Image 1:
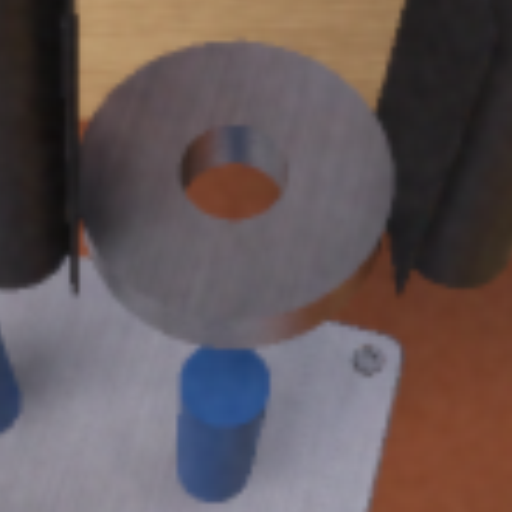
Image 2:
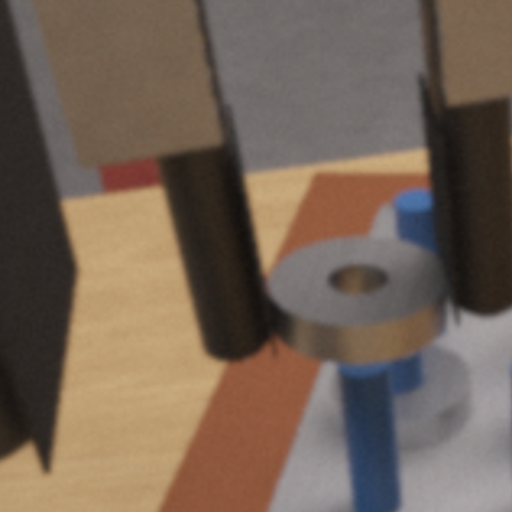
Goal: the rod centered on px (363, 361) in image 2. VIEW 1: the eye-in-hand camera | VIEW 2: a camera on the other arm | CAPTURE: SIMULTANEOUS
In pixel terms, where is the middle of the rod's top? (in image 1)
(225, 383)
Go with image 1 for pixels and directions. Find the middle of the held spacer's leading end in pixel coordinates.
(234, 208)
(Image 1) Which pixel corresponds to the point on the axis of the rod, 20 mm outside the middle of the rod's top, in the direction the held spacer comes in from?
(233, 316)
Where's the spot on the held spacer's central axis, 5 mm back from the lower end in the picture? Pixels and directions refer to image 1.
(233, 186)
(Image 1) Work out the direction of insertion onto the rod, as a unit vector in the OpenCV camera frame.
[0.03, 0.44, 0.90]
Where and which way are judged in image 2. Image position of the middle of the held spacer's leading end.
(359, 317)
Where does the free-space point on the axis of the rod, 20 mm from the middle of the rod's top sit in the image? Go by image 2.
(354, 273)
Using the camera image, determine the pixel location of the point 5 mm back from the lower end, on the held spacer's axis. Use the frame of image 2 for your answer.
(358, 294)
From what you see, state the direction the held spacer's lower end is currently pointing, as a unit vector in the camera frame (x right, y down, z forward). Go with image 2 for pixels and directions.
[0.02, 0.82, 0.57]
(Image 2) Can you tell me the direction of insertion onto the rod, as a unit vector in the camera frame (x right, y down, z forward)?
[0.07, 0.81, 0.58]
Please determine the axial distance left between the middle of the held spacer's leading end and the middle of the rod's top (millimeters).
18.2
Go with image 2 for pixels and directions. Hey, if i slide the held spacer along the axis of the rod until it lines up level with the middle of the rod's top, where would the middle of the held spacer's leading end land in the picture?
(367, 399)
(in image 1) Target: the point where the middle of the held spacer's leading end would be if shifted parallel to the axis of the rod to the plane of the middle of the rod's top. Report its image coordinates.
(226, 278)
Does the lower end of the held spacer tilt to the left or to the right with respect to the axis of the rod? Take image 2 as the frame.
left
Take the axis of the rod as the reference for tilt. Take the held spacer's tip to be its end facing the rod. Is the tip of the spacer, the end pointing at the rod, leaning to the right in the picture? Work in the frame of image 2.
No
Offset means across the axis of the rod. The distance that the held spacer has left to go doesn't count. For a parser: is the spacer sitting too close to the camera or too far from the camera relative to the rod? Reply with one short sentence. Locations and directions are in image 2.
It is too close to the camera.
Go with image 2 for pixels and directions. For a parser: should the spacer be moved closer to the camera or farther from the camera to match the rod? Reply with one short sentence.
It should be moved farther from the camera.
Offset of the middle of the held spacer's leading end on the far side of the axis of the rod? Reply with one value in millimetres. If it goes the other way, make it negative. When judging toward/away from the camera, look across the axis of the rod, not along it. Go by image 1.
13.4
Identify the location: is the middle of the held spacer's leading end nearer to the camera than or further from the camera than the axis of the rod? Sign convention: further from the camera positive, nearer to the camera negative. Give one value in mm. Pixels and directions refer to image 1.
13.4
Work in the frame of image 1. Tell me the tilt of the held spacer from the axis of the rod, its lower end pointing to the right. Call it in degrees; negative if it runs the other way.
3
